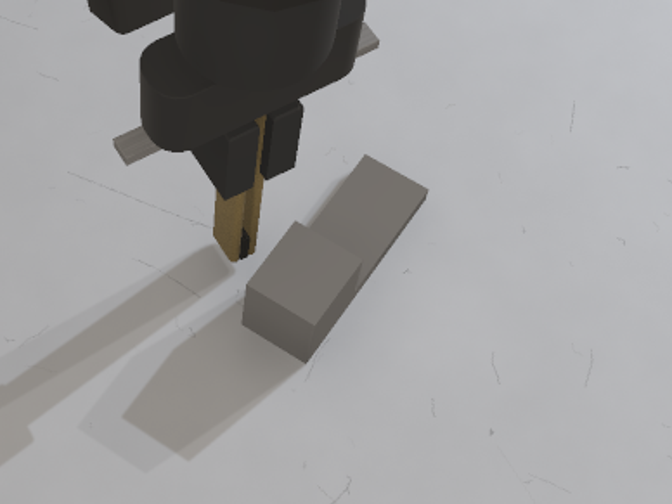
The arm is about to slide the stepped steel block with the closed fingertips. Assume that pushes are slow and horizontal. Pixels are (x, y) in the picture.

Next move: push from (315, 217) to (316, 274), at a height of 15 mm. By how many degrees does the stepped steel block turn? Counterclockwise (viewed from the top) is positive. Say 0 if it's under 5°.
0
